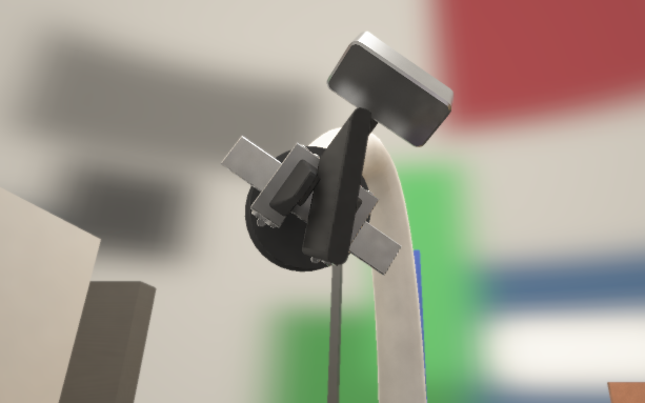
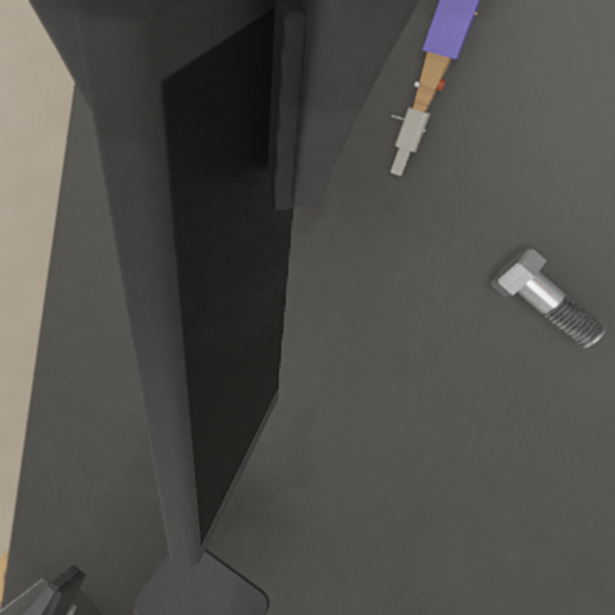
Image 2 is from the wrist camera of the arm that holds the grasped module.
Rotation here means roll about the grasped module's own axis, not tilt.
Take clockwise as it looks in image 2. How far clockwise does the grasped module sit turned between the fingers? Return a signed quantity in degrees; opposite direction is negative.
+23
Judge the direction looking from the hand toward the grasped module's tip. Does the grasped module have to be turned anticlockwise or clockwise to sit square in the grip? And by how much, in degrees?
Anticlockwise, 23°
